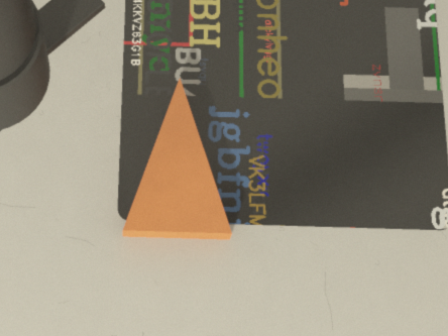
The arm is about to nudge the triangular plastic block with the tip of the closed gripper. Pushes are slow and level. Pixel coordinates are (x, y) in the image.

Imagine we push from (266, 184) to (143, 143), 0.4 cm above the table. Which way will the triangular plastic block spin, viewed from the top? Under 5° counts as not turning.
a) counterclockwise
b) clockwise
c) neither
a
